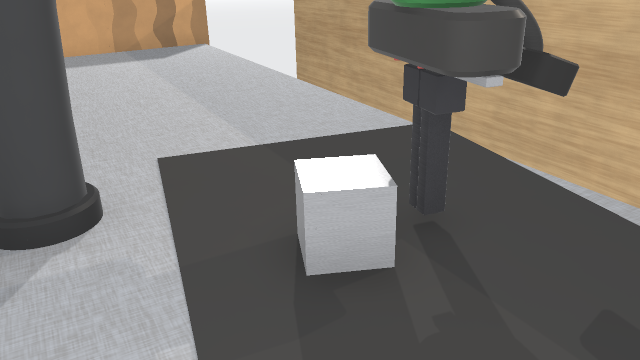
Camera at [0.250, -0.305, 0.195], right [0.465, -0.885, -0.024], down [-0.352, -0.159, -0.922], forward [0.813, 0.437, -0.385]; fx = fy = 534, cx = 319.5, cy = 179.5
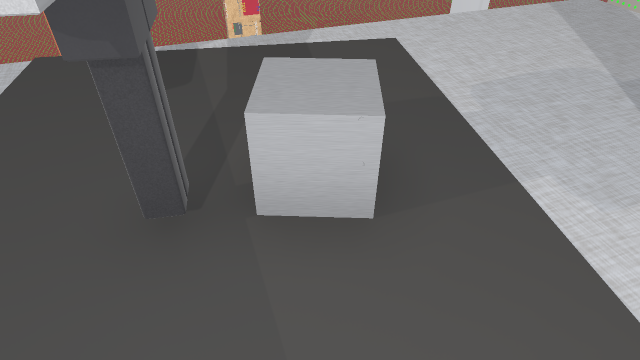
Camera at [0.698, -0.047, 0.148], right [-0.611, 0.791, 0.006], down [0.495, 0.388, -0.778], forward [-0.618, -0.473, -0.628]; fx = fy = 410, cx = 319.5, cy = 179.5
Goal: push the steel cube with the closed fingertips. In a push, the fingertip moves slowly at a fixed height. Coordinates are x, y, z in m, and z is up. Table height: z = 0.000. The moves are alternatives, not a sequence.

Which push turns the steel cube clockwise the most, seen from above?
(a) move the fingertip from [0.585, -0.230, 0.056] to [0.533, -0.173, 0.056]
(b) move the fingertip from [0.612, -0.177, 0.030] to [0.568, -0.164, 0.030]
(a)
